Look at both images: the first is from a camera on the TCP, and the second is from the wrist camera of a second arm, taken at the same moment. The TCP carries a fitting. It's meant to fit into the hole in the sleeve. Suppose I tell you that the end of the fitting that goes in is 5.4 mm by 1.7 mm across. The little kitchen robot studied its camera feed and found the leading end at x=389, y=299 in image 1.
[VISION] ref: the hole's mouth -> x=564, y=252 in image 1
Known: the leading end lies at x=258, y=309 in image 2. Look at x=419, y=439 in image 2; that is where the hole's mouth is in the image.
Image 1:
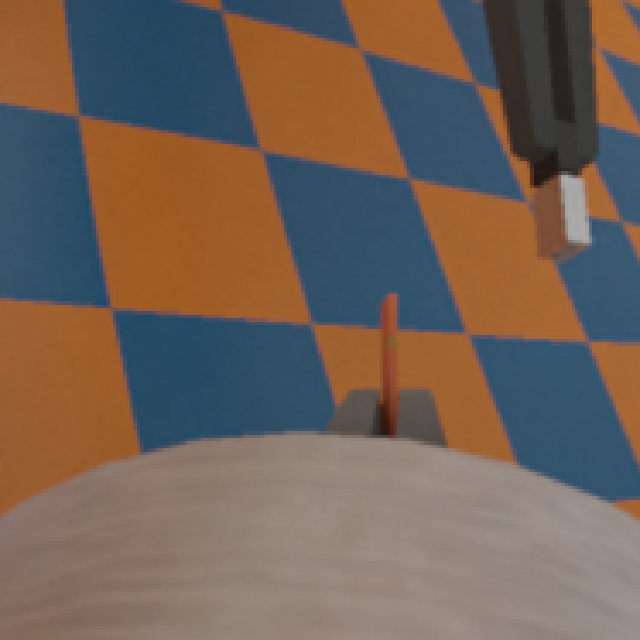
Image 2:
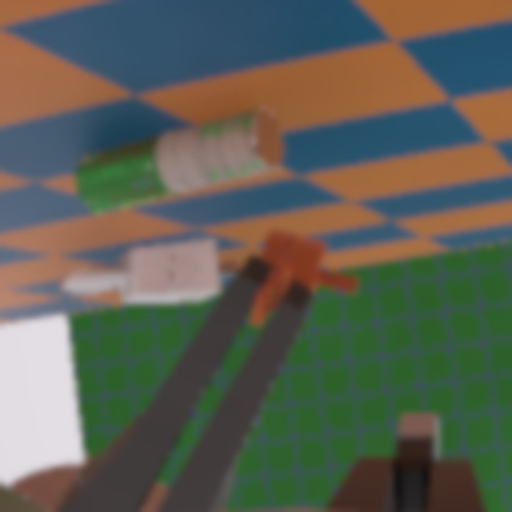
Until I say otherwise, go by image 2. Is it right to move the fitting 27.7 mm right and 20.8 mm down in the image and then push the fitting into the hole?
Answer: No. Swing the fitting's back end 3 degrees right, pivoting on its leading end. Turn it 16 degrees clockwise, as seen from its back end. Then make that move, and guide it straight in.
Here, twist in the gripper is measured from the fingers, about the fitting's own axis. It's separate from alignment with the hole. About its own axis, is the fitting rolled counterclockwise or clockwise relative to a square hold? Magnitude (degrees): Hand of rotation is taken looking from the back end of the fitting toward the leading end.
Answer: Hard to tell from this view: somewhere between 30 degrees clockwise and 3 degrees counterclockwise. A closer look or another angle would help.
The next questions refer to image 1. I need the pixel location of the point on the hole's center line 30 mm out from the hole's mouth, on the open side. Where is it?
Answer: x=579, y=400
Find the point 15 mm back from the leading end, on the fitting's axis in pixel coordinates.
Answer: x=389, y=372
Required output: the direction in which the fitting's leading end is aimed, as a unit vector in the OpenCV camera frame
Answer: [-0.01, -0.90, 0.44]
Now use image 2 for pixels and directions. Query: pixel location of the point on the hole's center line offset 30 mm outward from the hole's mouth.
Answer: x=425, y=397
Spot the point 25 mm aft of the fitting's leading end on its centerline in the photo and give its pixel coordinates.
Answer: x=273, y=291
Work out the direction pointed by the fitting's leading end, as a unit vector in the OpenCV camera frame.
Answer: [0.05, 0.13, -0.99]
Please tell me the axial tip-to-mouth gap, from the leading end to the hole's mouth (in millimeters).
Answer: 7.0
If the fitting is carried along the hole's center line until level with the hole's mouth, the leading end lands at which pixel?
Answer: x=251, y=316
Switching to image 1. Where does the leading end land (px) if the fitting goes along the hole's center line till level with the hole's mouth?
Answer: x=388, y=266
